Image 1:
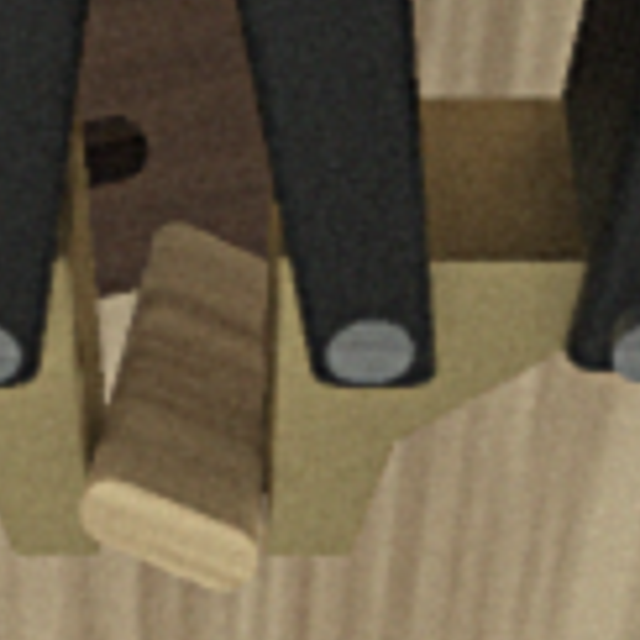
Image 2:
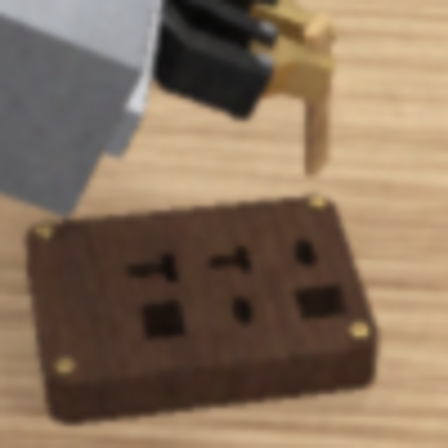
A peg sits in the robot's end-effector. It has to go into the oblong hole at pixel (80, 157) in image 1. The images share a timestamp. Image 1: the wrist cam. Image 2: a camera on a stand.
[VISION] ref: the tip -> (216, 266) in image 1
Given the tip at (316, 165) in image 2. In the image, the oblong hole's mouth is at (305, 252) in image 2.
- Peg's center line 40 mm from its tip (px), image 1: (179, 478)
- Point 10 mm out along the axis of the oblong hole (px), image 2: (305, 224)
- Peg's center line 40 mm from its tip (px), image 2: (318, 49)
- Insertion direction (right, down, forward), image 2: [-0.05, 0.80, 0.60]
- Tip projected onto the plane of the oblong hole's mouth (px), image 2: (314, 224)
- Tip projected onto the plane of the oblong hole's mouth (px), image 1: (222, 185)
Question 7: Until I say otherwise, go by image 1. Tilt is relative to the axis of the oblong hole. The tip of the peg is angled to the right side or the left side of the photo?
It is angled to the right side.
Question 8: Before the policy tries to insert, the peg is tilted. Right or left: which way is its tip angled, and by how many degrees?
Right, 2 degrees
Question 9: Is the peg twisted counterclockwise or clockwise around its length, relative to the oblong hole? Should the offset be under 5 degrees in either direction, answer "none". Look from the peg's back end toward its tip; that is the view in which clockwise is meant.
Clockwise
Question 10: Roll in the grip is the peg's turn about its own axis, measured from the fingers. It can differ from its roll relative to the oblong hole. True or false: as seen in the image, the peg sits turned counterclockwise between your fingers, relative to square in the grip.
False
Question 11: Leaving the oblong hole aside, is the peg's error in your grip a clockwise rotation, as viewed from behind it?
Yes
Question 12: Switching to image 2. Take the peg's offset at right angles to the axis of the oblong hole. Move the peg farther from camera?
No
